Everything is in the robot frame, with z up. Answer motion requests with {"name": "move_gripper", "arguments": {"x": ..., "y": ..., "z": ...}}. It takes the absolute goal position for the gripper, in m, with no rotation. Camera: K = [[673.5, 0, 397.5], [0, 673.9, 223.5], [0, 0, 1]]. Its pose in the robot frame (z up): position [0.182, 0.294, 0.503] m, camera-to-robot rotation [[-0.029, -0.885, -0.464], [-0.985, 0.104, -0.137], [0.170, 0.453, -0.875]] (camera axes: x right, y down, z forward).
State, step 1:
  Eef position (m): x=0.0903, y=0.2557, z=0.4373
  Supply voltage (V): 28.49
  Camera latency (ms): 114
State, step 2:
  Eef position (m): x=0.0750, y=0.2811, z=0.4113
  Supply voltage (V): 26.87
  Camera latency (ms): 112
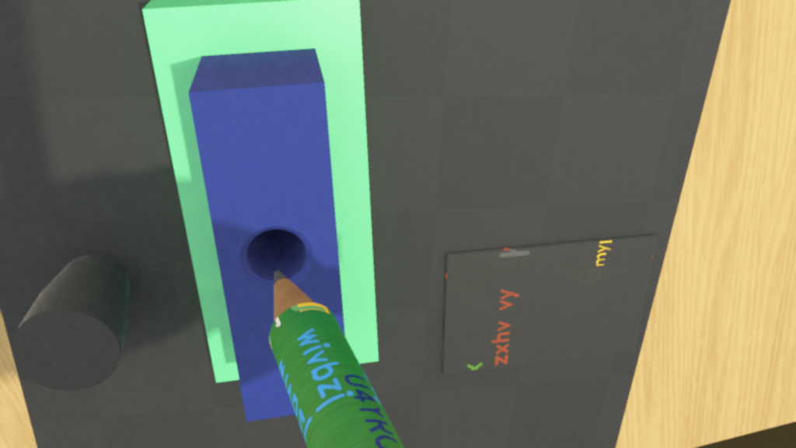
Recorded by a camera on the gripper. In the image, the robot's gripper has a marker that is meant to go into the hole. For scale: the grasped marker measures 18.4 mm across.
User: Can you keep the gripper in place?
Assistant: {"name": "move_gripper", "arguments": {"x": 0.0750, "y": 0.2811, "z": 0.4113}}
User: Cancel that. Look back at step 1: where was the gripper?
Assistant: x=0.0903, y=0.2557, z=0.4373
